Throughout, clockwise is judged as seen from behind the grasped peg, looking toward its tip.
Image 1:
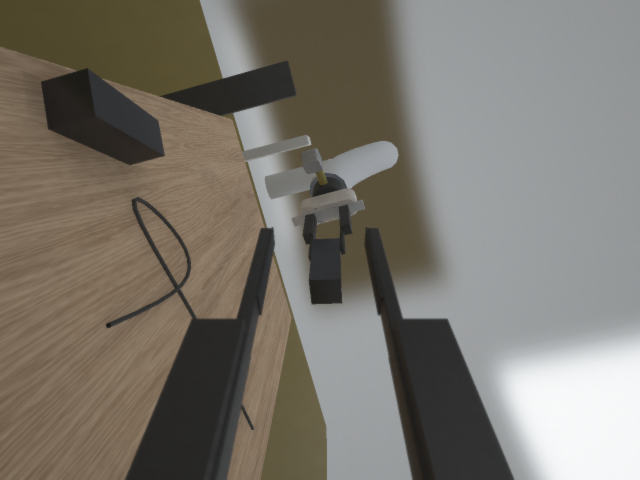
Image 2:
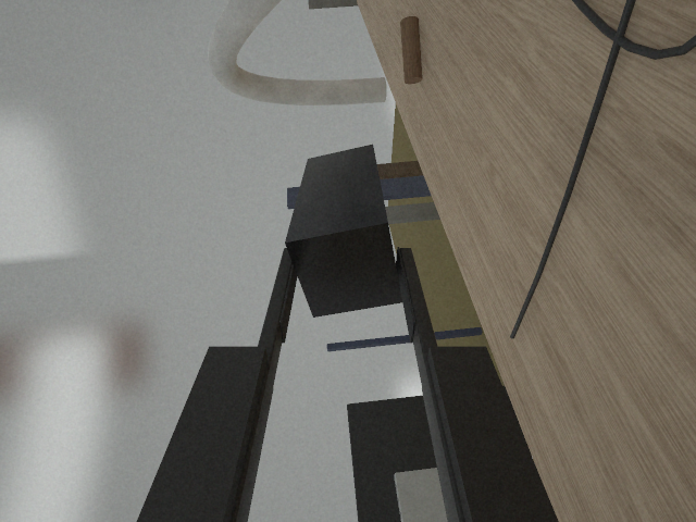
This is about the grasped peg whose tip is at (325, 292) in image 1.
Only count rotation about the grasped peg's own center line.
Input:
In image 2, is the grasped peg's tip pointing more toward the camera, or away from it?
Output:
Away
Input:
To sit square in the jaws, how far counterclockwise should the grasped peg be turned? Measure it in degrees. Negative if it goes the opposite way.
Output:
-13
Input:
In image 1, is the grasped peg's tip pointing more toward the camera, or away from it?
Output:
Toward
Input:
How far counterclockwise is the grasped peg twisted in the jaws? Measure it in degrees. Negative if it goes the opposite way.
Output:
13
